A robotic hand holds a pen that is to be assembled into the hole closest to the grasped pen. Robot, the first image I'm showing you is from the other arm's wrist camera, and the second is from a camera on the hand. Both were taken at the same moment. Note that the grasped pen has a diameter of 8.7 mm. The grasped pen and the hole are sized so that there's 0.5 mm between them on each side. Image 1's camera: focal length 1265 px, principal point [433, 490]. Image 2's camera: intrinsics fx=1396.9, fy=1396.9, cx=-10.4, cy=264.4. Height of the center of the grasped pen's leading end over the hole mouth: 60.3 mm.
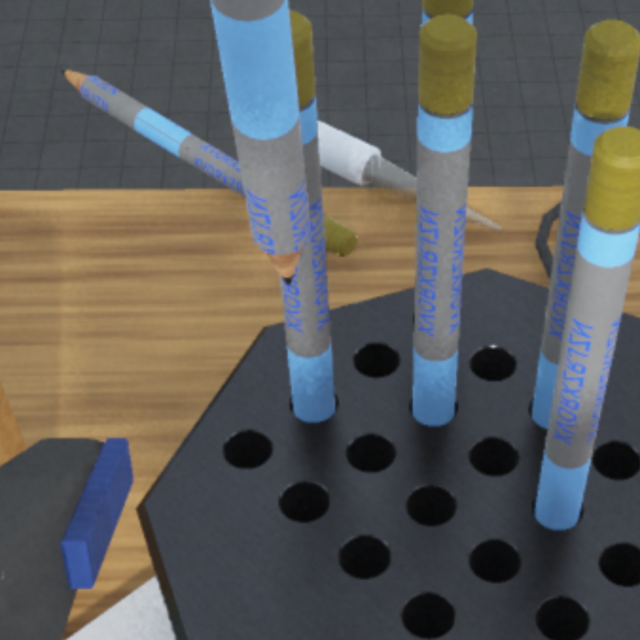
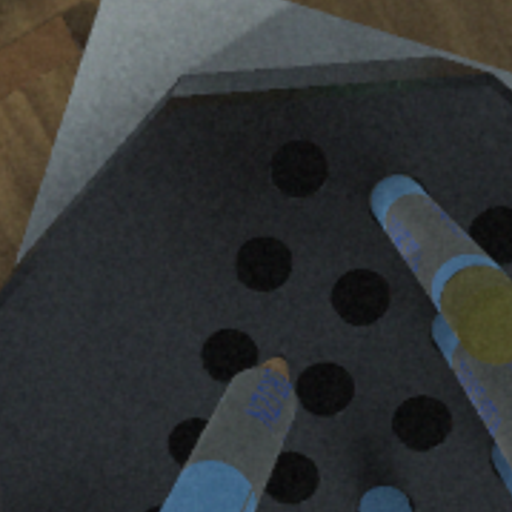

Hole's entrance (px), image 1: [304, 501]
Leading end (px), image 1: [288, 282]
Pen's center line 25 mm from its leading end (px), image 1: [275, 189]
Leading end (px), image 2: [282, 356]
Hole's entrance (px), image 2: [263, 264]
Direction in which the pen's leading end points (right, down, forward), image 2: [0.36, -0.30, 0.89]
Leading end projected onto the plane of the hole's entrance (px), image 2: [268, 268]
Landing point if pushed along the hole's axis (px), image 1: [309, 499]
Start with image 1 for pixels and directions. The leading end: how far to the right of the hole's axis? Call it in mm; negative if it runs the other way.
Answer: 1
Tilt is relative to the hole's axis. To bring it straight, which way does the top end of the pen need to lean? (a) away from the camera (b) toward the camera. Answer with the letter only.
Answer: a
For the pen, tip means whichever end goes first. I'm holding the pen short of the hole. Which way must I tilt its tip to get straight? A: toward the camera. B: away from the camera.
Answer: A
